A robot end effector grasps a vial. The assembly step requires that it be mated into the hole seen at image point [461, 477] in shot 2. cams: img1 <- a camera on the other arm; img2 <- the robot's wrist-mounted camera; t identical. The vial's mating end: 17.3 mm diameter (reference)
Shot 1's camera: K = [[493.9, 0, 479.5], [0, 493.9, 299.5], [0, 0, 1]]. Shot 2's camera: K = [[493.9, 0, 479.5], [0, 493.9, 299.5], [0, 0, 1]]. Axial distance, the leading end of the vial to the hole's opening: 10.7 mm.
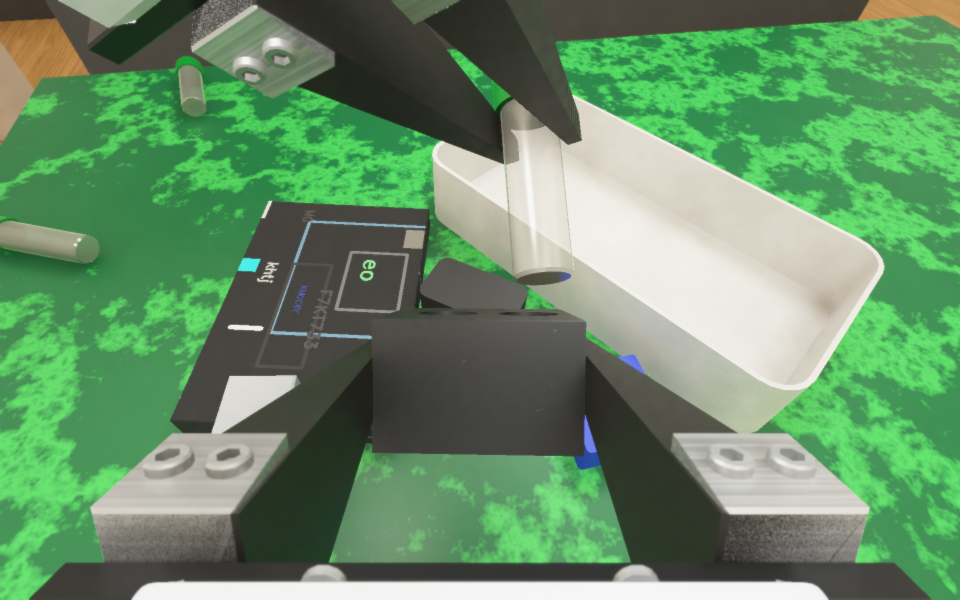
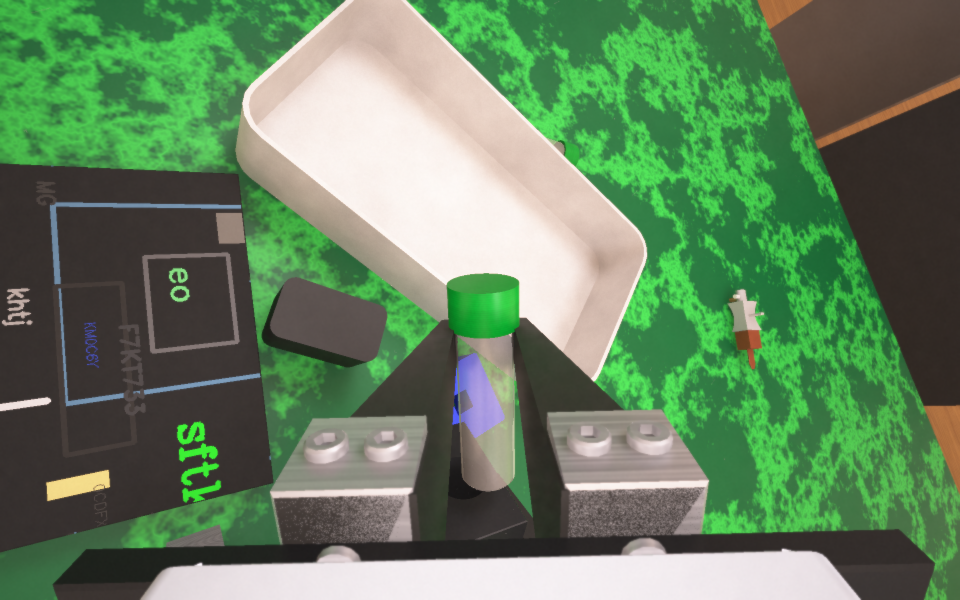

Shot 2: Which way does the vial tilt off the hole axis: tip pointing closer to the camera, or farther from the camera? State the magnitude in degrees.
Closer, 8.9°
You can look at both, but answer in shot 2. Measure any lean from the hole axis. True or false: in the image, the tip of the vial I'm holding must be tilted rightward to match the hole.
False
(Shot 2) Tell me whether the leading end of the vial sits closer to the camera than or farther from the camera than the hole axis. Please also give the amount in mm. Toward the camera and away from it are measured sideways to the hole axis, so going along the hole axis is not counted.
Closer, 6.1 mm
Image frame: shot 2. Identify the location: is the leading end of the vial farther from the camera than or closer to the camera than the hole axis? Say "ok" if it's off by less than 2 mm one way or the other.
Closer
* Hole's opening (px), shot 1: [528, 313]
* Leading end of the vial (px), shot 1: [543, 278]
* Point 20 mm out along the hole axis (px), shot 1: [529, 248]
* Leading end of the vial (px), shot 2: [488, 475]
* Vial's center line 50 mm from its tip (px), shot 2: [484, 332]
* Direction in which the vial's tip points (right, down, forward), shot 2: [0.03, 0.95, 0.31]
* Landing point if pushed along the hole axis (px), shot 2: [483, 497]
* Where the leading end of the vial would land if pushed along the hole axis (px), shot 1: [543, 316]
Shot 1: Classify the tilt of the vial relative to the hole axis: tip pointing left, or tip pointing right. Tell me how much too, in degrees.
Right, 5.5°
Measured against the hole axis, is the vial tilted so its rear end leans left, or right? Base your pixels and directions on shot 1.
Left
